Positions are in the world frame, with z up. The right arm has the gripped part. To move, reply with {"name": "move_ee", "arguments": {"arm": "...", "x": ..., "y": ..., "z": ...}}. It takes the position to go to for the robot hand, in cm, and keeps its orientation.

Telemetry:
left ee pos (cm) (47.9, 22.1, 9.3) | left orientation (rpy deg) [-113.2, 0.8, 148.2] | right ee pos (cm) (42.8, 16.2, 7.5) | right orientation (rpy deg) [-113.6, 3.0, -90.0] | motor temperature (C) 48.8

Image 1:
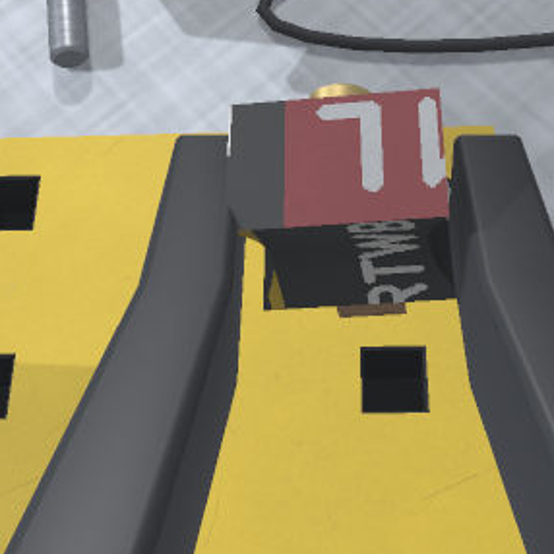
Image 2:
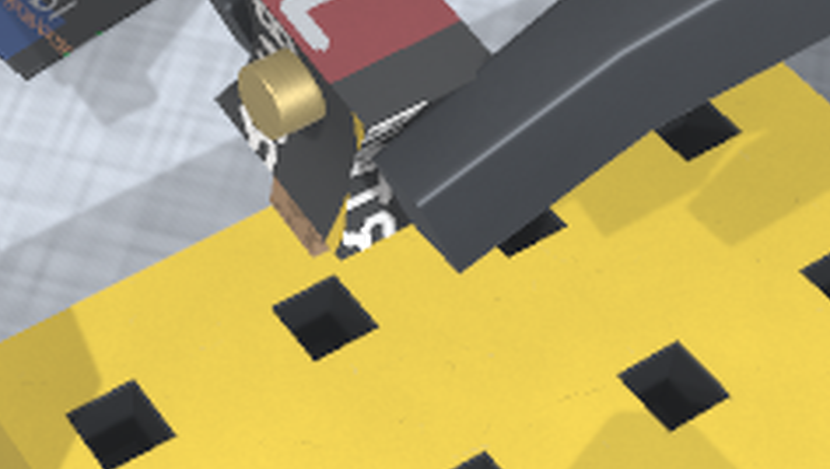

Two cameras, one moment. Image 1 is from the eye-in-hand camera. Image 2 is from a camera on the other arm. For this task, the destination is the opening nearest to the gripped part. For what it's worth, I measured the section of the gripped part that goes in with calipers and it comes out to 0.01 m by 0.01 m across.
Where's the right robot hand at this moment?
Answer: (42.8, 16.2, 7.5)
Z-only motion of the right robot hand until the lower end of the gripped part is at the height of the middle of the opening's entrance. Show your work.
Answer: Now at (42.8, 16.2, 7.5)
Move by (0.0, 0.0, -3.0)
x: 42.8 + 0.0 = 42.8
y: 16.2 + 0.0 = 16.2
z: 7.5 - 3.0 = 4.5
Answer: {"name": "move_ee", "arguments": {"arm": "right", "x": 42.8, "y": 16.2, "z": 4.5}}
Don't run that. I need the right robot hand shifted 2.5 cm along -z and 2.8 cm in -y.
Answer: {"name": "move_ee", "arguments": {"arm": "right", "x": 42.8, "y": 13.4, "z": 5.0}}
